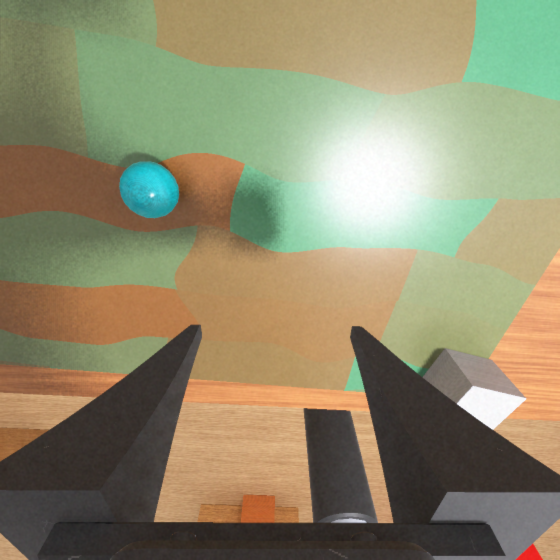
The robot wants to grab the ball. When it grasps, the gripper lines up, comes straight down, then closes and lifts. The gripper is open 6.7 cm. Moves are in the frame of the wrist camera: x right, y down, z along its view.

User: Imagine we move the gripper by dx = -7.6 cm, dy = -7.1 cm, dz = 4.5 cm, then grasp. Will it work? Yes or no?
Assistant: Yes

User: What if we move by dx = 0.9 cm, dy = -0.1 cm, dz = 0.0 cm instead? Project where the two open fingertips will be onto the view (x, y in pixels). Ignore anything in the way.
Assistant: [221, 328] and [370, 329]

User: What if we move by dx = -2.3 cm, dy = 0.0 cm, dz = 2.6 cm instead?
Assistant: [172, 321] and [296, 322]

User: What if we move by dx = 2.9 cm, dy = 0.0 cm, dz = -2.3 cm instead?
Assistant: [263, 340] and [445, 342]

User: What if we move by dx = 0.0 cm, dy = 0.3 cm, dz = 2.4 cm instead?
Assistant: [213, 327] and [339, 328]
